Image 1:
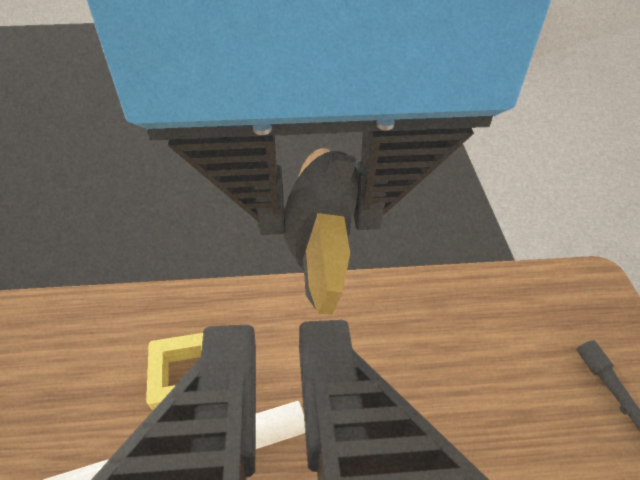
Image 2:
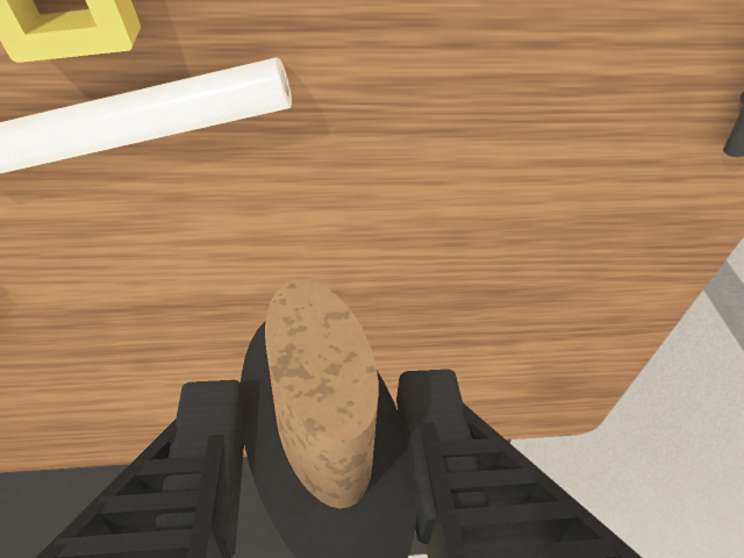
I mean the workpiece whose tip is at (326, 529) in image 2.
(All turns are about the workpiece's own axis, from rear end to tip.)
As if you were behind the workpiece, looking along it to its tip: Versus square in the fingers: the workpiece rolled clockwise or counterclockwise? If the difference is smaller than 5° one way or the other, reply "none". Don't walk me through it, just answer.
counterclockwise
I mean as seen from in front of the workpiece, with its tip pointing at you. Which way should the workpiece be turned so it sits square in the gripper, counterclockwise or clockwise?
counterclockwise
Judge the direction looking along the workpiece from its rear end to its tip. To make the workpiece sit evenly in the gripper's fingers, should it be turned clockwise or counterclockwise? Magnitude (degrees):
13° clockwise
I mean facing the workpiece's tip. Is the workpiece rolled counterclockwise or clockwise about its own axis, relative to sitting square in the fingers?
clockwise
